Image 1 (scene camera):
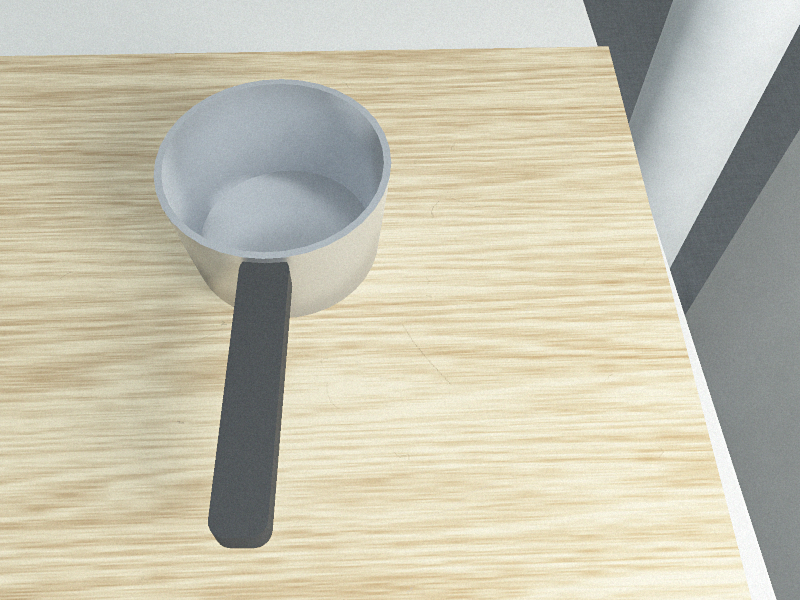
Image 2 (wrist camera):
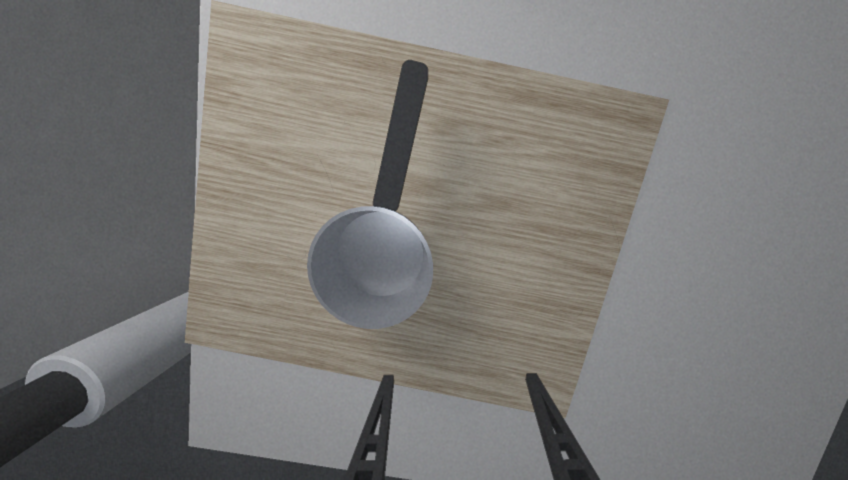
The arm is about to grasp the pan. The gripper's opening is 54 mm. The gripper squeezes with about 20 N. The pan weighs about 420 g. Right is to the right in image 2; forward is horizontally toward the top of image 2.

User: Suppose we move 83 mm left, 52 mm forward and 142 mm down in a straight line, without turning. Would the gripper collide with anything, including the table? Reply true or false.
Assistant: false
